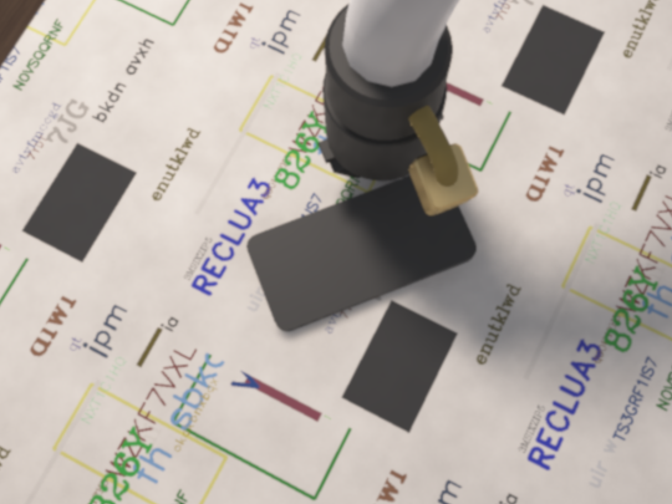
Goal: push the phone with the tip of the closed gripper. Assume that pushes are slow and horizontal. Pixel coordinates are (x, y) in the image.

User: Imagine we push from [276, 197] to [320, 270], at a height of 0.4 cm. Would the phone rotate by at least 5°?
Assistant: Yes
